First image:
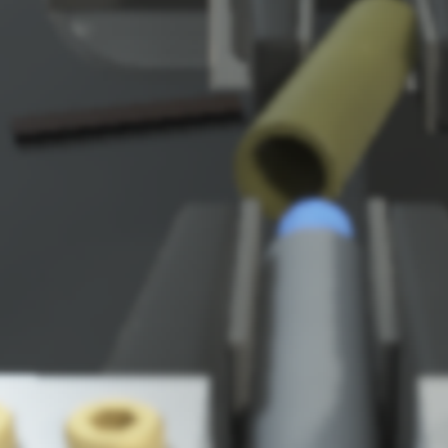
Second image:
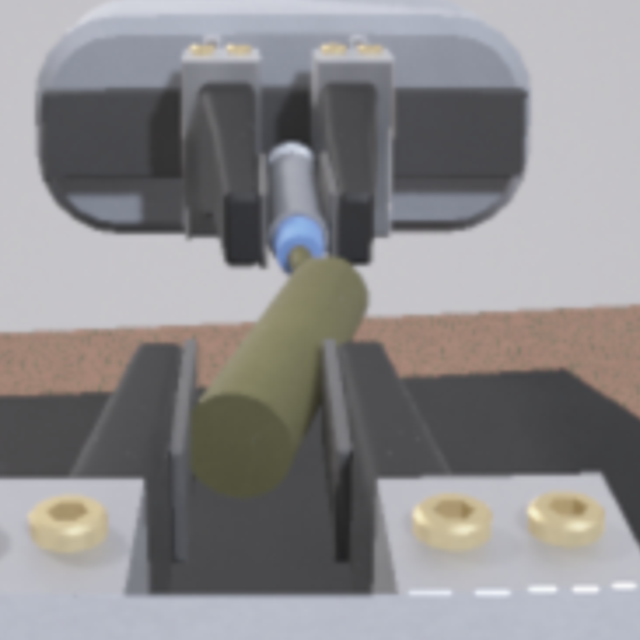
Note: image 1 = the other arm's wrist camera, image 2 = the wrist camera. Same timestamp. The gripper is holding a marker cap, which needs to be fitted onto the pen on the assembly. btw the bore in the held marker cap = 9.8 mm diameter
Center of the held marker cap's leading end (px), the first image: (285, 173)
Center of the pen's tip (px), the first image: (315, 213)
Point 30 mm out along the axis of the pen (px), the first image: (317, 125)
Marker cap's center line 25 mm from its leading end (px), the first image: (334, 105)
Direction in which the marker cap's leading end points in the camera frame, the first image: [-0.24, 0.33, -0.91]
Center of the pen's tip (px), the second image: (301, 269)
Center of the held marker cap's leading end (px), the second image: (327, 296)
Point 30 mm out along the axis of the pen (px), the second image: (308, 335)
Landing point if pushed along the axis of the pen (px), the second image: (323, 270)
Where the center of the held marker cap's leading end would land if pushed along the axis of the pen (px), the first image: (283, 214)
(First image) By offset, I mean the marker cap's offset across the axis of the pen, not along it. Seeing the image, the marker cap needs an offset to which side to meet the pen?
The right
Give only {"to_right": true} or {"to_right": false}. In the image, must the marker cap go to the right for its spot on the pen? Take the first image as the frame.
{"to_right": true}
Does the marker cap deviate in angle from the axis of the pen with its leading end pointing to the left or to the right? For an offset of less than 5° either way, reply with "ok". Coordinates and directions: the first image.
Left
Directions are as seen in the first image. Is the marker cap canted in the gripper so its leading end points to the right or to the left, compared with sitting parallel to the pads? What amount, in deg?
Left, 13°
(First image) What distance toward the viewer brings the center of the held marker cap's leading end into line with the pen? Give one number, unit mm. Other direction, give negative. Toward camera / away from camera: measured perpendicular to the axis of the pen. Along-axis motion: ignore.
0
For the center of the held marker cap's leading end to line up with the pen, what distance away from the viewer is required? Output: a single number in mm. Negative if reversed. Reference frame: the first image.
0
